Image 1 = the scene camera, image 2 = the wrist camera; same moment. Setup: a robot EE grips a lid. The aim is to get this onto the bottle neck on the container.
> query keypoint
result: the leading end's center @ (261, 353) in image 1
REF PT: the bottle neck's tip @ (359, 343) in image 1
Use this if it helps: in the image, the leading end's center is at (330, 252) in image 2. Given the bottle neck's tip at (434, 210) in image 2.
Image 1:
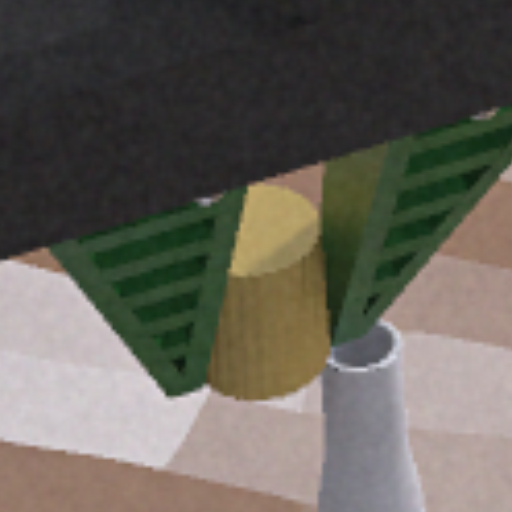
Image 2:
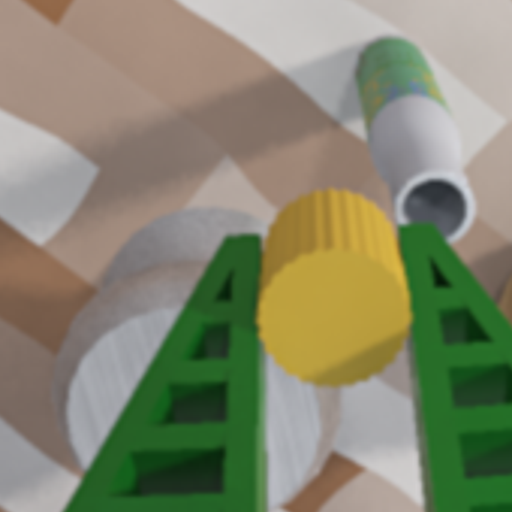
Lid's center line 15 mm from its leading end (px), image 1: (254, 266)
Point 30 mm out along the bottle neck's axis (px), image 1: (348, 169)
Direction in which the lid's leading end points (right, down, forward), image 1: [0.02, 0.85, 0.53]
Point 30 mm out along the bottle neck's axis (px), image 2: (461, 299)
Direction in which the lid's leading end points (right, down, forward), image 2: [0.01, -0.30, 0.95]
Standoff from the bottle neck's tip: 6.4 mm
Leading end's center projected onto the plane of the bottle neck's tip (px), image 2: (329, 235)
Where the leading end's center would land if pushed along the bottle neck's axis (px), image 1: (264, 390)
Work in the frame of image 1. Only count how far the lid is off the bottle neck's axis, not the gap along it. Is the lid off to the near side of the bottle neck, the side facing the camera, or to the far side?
near
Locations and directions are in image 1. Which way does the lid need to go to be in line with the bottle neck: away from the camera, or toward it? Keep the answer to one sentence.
It needs to go away from the camera.
